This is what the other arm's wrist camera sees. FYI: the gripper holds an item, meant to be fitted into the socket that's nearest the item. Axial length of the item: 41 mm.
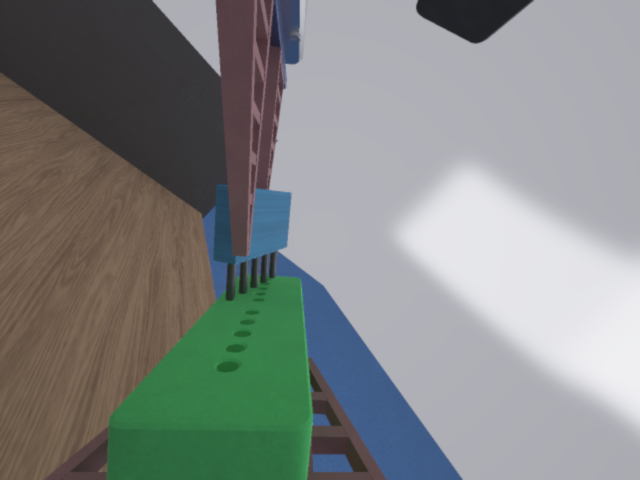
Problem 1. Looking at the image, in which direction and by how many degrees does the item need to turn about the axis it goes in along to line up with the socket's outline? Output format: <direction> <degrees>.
counterclockwise 23
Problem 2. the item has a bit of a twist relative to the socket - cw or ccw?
cw
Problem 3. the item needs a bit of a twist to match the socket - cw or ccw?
ccw
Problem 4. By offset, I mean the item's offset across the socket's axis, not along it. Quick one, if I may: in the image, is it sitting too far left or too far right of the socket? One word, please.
left
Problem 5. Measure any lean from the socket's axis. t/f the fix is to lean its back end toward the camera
false
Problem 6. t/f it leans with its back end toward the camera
true
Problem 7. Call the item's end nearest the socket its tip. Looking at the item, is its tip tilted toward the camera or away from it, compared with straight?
away
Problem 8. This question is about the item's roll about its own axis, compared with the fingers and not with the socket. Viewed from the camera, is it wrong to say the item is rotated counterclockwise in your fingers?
Yes
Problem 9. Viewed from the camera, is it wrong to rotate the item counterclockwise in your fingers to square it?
No
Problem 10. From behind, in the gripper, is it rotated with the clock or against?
with
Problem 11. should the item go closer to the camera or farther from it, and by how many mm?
farther from the camera, 3.6 mm
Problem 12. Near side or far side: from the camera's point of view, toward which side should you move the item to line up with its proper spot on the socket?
Far side
